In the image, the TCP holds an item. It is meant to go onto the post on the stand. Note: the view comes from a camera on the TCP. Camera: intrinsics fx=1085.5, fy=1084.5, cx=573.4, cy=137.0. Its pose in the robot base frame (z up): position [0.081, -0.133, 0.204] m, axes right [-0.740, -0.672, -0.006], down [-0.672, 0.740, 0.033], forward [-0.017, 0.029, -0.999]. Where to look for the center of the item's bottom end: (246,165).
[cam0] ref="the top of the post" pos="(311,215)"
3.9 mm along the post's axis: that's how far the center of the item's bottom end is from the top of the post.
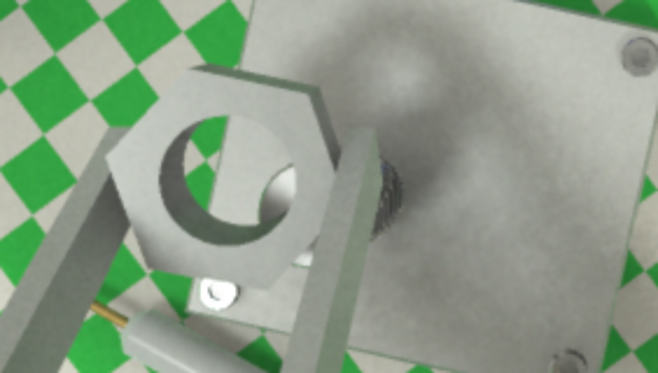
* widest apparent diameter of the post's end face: 103 px
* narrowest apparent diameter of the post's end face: 101 px
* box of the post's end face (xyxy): [260, 164, 362, 265]
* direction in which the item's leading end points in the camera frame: [-0.13, -0.12, 0.98]
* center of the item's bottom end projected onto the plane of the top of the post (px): (254,164)
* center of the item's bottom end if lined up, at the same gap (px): (304,218)

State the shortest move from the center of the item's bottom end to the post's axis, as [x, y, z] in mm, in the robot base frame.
[-10.7, 0.0, 0.0]

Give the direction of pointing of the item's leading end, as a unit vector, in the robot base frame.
[0.16, 0.03, -0.99]

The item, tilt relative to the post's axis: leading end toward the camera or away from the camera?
away

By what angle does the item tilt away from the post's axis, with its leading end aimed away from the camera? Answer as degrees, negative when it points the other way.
6

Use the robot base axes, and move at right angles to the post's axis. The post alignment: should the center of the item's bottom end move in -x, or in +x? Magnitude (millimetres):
-x, 11 mm

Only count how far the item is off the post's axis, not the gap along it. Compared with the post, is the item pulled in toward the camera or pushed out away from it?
Pushed out

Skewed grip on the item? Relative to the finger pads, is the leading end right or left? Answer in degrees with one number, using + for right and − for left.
-7

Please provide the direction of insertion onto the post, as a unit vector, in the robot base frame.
[0.00, 0.00, -1.00]

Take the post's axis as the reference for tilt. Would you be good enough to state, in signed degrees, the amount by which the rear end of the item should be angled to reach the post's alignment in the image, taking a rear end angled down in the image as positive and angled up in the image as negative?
-7°
